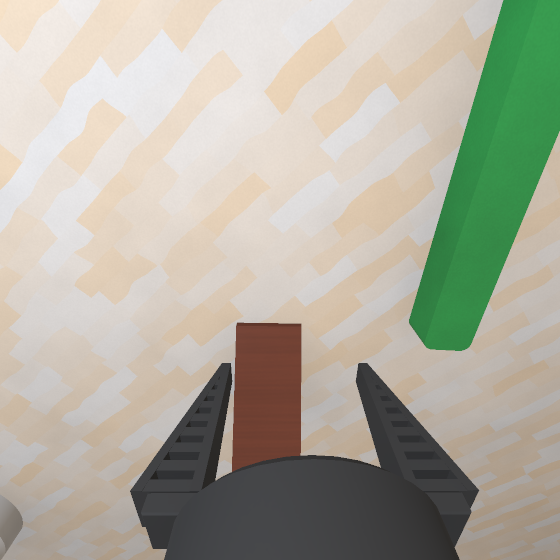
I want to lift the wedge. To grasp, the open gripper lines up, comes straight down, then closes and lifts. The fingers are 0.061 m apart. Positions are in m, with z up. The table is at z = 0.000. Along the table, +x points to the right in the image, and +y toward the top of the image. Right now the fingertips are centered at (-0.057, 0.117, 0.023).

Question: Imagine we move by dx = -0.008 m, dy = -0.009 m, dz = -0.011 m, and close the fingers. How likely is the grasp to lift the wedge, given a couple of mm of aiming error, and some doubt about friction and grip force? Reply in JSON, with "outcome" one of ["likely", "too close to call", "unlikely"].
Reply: {"outcome": "likely"}

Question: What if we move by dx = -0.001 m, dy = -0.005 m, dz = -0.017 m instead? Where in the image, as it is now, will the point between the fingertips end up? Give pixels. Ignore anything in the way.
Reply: (291, 356)

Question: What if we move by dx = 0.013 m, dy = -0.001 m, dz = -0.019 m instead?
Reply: (315, 348)

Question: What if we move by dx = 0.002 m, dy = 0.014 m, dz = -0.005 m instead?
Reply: (297, 342)
